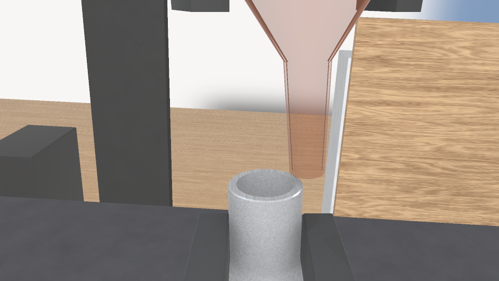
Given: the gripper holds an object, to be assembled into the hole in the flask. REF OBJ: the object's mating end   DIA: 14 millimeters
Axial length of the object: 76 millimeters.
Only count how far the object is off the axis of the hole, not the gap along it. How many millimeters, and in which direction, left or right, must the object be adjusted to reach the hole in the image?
13 mm, left
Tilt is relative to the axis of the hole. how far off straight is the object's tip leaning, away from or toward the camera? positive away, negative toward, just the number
+2°
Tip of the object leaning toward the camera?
No
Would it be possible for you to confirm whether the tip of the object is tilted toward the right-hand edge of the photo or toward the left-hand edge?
It is tilted toward the right-hand edge.
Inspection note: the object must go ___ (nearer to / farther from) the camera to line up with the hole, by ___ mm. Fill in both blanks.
Nearer to, 4 mm
